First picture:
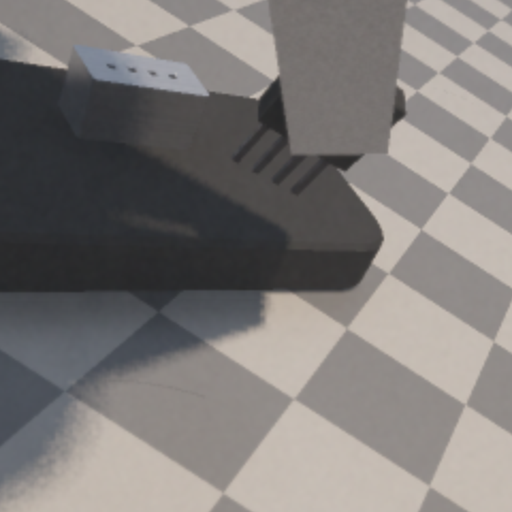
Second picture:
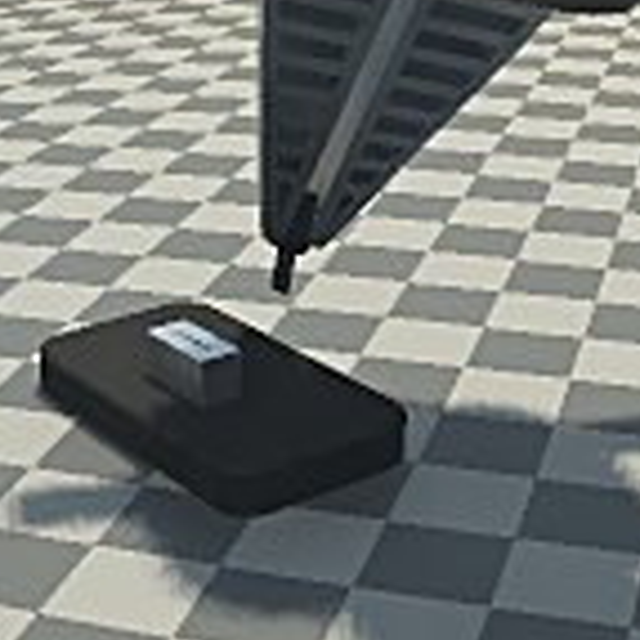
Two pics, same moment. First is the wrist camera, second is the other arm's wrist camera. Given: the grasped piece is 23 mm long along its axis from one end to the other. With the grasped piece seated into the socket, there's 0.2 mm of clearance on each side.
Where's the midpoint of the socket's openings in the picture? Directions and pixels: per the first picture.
(143, 71)

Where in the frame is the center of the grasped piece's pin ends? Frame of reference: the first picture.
(265, 175)

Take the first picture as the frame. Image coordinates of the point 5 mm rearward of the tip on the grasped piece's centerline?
(285, 155)

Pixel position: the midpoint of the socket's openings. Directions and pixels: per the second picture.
(192, 340)

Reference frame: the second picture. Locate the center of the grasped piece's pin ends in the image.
(279, 292)

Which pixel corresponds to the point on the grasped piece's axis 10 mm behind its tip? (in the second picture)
(287, 246)

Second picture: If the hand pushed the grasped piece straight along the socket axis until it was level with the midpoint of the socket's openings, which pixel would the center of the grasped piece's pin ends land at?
(279, 298)

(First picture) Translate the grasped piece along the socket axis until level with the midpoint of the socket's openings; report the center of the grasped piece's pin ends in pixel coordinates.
(261, 183)

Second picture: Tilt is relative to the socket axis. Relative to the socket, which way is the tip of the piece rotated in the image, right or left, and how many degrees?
Left, 12 degrees

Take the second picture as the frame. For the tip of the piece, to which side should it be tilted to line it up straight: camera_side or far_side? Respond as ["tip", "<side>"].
["tip", "far_side"]

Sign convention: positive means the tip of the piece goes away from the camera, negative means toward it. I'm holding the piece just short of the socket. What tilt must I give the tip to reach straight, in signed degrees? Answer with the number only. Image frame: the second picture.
15

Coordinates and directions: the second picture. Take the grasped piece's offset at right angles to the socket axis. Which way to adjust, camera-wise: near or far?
Near.

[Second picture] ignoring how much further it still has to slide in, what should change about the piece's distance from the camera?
make it closer

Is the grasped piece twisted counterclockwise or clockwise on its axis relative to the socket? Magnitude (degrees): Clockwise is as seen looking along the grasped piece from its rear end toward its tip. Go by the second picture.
clockwise, 23°

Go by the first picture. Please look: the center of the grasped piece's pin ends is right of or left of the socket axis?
right
